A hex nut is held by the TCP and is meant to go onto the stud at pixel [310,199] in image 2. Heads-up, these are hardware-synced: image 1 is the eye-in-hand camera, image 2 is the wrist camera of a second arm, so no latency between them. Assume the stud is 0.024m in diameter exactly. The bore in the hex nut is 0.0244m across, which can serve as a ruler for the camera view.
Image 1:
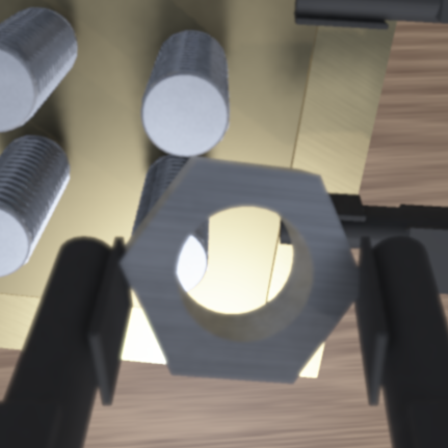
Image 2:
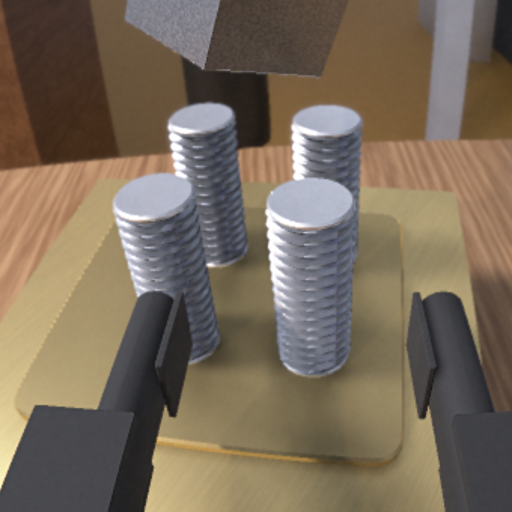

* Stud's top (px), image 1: [185, 116]
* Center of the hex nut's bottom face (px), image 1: [234, 254]
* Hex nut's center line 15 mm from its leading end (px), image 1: [242, 269]
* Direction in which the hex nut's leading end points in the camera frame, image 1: [-0.15, -0.08, 0.99]
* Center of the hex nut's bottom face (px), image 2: [234, 28]
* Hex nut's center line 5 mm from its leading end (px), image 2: [240, 5]
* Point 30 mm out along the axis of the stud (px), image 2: [308, 92]
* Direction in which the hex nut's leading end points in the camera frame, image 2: [-0.30, 0.69, 0.66]
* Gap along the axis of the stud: 49.7 mm
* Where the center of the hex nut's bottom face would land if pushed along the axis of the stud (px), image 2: [252, 228]
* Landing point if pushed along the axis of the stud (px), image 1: [230, 168]

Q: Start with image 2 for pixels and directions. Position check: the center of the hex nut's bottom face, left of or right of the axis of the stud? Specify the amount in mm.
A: 15.1 mm left

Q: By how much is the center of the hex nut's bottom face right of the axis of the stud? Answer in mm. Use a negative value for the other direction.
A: -15.1

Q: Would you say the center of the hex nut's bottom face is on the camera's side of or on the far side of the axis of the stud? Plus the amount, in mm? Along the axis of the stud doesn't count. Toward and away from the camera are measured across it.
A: 11.2 mm to the camera's side

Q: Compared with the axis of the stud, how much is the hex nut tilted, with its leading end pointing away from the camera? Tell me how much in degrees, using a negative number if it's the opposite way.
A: 6

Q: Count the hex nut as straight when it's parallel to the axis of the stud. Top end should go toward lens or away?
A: away

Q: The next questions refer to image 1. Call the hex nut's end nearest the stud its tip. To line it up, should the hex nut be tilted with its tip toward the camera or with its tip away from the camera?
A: Tilt it 18° with its tip toward the camera.
